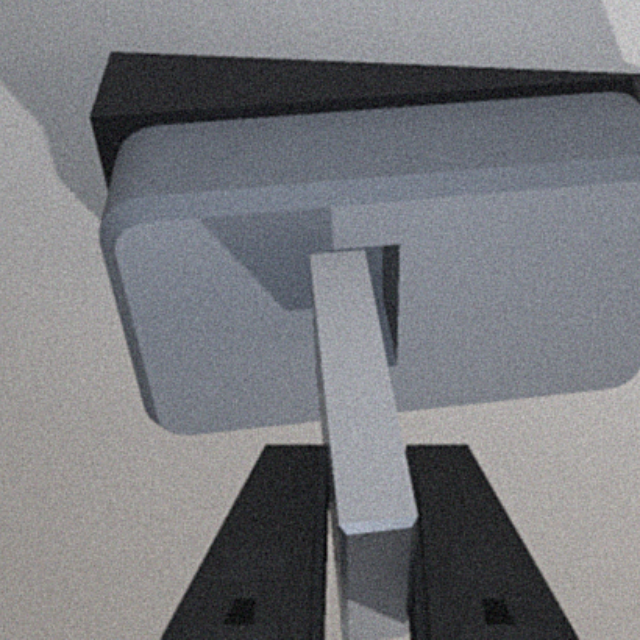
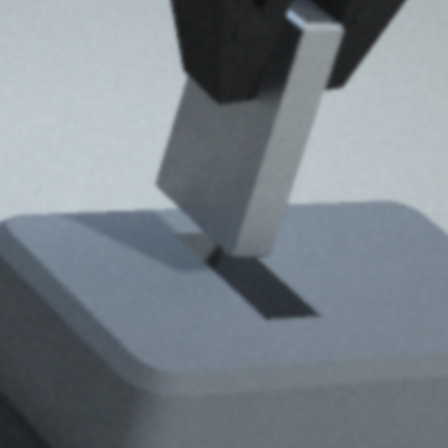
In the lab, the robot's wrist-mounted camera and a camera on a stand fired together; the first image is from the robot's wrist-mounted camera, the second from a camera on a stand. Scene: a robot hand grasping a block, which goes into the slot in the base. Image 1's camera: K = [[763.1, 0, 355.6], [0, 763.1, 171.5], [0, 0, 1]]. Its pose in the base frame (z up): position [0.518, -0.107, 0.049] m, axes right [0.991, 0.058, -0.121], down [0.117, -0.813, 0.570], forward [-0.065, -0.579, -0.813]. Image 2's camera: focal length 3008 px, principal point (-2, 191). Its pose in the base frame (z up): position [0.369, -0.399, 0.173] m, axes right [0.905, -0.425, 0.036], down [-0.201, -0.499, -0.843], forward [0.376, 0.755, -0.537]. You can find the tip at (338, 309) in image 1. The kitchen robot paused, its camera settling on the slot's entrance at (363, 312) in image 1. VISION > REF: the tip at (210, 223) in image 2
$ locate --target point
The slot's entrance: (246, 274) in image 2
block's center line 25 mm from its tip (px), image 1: (372, 552)
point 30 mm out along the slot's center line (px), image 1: (414, 594)
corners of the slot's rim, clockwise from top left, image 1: (325, 250), (400, 243), (397, 365), (331, 372)
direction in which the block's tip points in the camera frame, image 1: [-0.12, -0.57, 0.82]
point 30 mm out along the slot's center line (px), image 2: (326, 25)
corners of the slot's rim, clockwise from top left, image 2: (173, 233), (228, 231), (321, 316), (266, 320)
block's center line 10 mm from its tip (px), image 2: (236, 141)
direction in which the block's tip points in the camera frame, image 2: [-0.24, 0.88, 0.42]
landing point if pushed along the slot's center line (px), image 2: (201, 254)
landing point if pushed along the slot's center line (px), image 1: (334, 283)
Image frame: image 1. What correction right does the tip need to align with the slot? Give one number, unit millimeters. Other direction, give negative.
3
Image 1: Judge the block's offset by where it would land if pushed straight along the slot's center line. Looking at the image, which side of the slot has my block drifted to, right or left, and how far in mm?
Left, 3 mm
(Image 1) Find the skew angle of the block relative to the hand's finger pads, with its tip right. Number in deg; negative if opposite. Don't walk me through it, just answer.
-7
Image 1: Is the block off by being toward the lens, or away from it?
Toward the lens, 5 mm.
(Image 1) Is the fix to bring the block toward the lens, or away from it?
Away from the lens, 5 mm.
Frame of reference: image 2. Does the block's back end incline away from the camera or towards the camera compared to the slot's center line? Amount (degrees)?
0°
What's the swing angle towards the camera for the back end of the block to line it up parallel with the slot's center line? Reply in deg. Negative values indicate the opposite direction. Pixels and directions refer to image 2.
0
